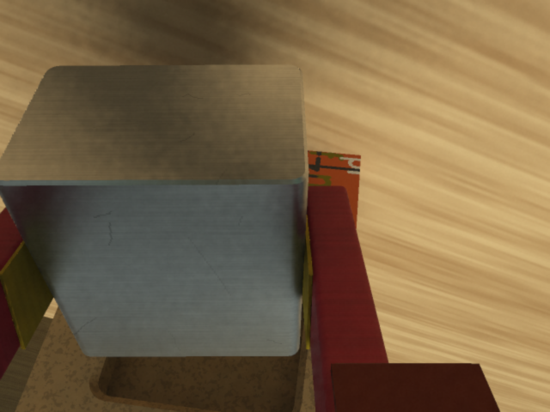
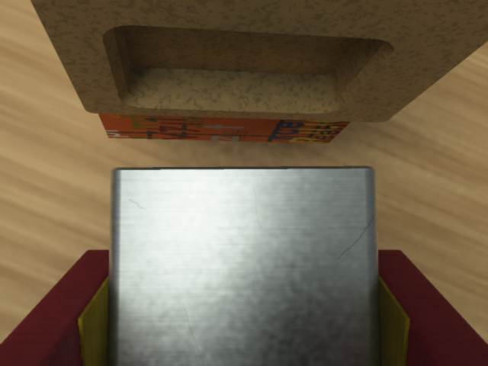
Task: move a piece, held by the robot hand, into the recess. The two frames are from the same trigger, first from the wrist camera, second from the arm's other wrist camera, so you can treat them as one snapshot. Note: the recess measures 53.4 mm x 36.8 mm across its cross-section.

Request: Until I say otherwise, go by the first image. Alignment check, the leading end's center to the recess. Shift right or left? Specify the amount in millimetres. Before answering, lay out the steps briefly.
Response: Leading end at (197, 295), recess at (205, 338)
Gap along the axis ≈ 21.8 mm
Pushed straight in, it lands at (207, 331)
Its miss has a component of 3.9 px right
Scale that way ≈ 3.63 px/mm
Offset = 3.9 / 3.63 = 1.1 mm
=> 1.1 mm left
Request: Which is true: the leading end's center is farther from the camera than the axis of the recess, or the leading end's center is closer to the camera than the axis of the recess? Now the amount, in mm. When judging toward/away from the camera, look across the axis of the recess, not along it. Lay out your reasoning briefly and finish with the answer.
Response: The first image: leading end at (197, 295), recess at (205, 338)
The second image: leading end at (243, 175), recess at (243, 78)
Let g be the gap along the axis, d the offset away from the first image's camera, and s the offset to the right in the first image
s ≈ 1.1 mm
In the first image it looks 10.7 mm out along the axis: 0.41 g + 0.91 d - 0.01 s = 10.7
In the second image it looks 20.8 mm out along the axis: 0.91 g + 0.39 d + 0.14 s = 20.8
Solving: g = 21.9 mm, d = 1.9 mm
=> 1.9 mm farther
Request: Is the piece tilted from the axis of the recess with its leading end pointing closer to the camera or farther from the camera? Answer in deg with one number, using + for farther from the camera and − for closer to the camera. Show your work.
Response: Leading end at (197, 295)
50 mm back along its center line: (167, 140)
If it were straight, that would be at (159, 165)
The difference has a component of 23.7 px farther from the camera
At about 4.08 px/mm, that's 23.7 / 4.08 = 5.8 mm
Its back end leans asin(5.8 / 50) = 7° that way, so its leading end points closer to the camera
=> -7
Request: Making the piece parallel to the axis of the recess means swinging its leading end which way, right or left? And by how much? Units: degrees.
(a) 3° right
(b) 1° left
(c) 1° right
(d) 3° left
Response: a
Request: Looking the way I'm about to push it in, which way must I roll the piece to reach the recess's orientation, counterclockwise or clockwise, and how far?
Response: Clockwise, 8°.
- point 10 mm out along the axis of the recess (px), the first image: (200, 323)
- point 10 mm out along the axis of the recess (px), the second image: (243, 121)
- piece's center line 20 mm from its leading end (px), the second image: (243, 267)
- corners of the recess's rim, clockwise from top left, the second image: (110, 29), (391, 45), (332, 111), (129, 104)
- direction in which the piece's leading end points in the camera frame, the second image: [-0.01, -1.00, 0.09]
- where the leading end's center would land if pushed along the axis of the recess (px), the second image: (241, 82)
